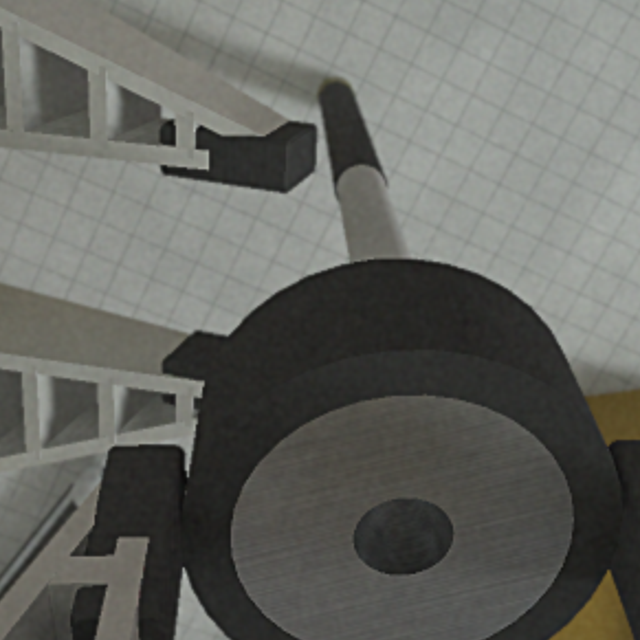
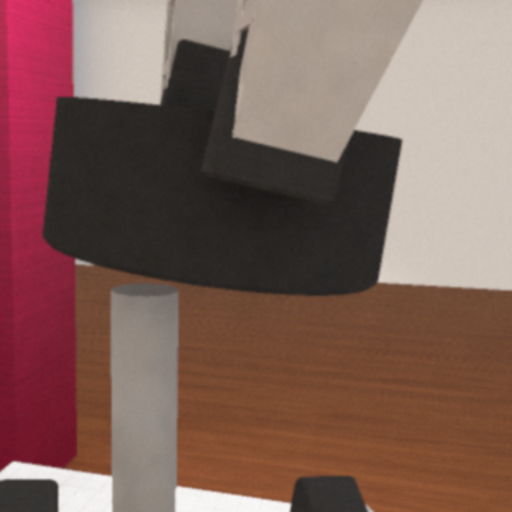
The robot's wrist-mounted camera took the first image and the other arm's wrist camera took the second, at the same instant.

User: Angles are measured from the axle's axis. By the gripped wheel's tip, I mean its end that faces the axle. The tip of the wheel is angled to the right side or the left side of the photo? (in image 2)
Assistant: It is angled to the left side.
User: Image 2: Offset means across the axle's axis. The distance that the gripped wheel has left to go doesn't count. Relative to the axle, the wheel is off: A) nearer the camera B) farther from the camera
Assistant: A
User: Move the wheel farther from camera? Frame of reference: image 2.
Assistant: Yes
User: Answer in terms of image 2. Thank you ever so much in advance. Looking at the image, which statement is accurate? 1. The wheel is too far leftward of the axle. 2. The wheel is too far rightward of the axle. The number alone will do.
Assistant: 2
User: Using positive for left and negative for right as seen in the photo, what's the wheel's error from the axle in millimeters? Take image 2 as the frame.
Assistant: -9 mm
